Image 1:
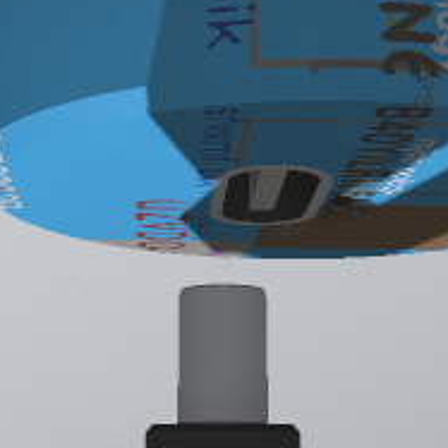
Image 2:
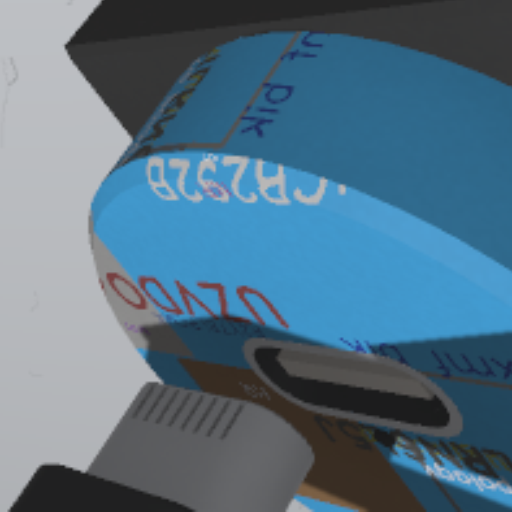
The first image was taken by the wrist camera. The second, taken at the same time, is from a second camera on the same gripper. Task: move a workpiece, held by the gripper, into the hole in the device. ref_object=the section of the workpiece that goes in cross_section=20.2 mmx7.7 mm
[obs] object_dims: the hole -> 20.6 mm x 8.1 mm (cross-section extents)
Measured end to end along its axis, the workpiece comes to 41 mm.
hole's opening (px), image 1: (268, 197)
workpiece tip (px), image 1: (222, 298)
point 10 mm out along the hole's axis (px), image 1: (270, 312)
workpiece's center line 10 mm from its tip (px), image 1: (222, 416)
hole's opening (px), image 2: (346, 385)
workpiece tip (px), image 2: (225, 419)
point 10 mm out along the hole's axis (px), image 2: (293, 484)
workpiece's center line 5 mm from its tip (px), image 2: (195, 468)
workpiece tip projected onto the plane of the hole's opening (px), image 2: (267, 347)
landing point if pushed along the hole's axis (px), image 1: (222, 214)
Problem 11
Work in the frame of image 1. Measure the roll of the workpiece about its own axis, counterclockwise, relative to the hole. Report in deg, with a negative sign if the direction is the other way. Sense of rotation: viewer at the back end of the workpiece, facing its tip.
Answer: 3
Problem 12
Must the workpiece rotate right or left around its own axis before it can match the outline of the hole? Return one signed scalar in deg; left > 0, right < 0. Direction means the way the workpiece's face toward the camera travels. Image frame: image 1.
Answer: -3
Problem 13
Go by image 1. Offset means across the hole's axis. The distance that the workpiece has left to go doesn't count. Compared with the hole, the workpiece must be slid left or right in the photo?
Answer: Right
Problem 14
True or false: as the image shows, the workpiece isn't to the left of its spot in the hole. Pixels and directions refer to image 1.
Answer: False
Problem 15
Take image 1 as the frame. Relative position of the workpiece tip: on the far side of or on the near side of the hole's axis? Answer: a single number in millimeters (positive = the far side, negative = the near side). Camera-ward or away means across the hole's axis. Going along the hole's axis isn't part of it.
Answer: 6.5
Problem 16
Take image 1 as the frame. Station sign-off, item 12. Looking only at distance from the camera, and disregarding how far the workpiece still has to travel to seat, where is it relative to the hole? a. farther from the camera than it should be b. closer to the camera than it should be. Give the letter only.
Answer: a
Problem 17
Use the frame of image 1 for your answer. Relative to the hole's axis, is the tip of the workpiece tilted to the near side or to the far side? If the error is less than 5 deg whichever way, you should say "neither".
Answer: neither
